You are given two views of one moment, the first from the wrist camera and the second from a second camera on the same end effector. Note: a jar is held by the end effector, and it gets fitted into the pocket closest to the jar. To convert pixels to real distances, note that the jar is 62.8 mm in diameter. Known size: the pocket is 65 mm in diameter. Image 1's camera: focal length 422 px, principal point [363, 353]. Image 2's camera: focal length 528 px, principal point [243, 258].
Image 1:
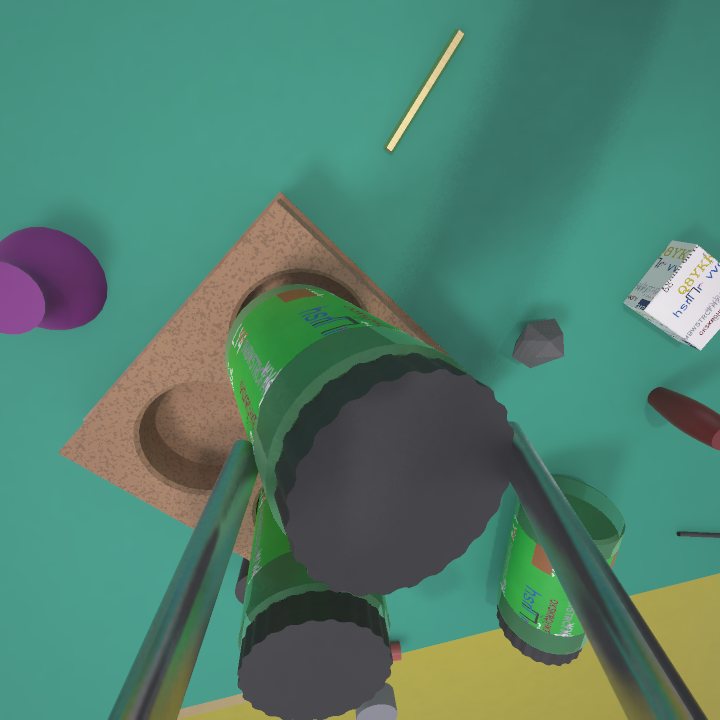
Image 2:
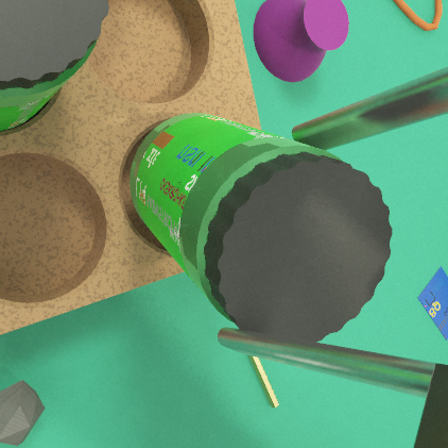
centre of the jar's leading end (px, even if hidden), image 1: [295, 351]
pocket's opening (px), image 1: [302, 340]
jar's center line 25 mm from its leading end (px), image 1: [310, 369]
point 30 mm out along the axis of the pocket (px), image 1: [301, 365]
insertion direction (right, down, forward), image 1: [-0.12, -0.37, 0.92]
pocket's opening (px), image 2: [186, 188]
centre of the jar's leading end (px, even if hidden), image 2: [194, 180]
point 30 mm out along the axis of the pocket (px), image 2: [214, 186]
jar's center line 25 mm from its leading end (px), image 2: [212, 192]
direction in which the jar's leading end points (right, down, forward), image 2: [-0.39, -0.34, 0.85]
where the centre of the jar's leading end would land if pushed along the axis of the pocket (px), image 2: [186, 180]
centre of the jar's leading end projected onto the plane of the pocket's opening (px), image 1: [296, 344]
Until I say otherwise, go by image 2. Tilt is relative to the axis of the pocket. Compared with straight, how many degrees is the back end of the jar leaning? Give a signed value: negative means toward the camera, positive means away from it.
-7°
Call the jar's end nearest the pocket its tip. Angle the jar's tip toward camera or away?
toward
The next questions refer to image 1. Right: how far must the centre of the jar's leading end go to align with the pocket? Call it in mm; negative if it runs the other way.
2.9
